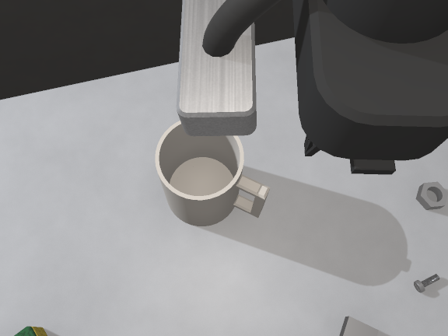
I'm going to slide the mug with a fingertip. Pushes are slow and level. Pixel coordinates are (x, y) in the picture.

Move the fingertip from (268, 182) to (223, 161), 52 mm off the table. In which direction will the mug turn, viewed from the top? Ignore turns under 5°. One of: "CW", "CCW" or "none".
CCW
